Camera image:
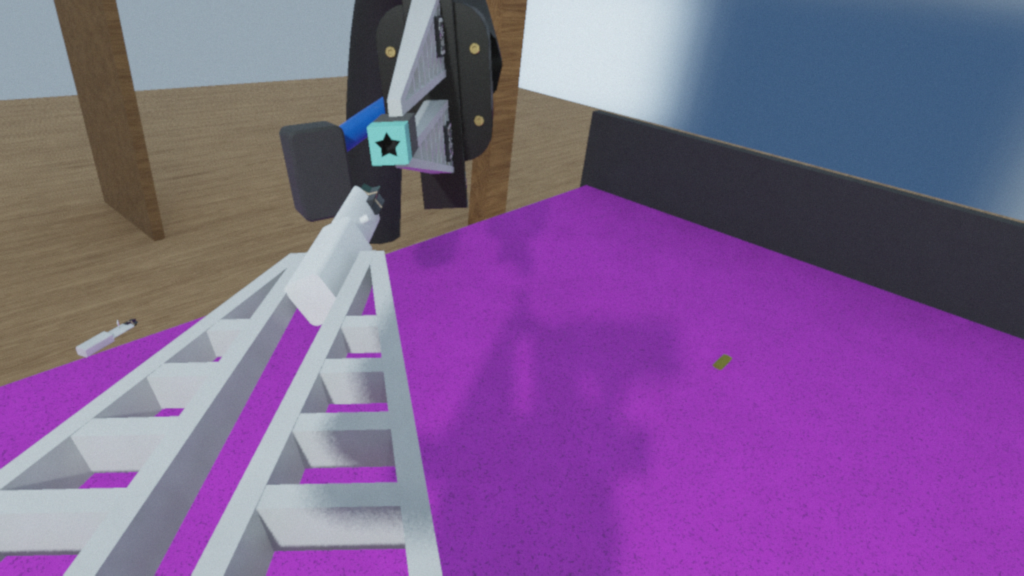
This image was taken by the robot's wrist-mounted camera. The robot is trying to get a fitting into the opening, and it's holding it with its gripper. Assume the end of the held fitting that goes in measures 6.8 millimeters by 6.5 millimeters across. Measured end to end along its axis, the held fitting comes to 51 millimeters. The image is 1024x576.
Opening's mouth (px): x=388, y=145
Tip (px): x=371, y=194
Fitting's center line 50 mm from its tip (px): x=315, y=298
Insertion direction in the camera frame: [-0.02, -0.44, 0.90]
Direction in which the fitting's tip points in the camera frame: [0.00, -0.53, 0.85]
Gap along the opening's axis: 19.5 mm
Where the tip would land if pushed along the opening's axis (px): x=385, y=175
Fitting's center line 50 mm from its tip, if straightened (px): x=317, y=273
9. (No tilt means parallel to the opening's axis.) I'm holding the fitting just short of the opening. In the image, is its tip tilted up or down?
Up
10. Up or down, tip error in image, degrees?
Up 6°
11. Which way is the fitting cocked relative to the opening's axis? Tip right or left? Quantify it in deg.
Right, 1°
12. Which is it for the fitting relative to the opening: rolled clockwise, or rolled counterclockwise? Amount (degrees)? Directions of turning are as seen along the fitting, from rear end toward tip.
Counterclockwise, 25°
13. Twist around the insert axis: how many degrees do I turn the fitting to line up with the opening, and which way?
25°, clockwise
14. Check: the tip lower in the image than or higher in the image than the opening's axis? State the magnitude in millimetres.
Lower, 8.4 mm
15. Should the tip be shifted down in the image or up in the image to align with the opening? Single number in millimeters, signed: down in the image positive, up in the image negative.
-8.4
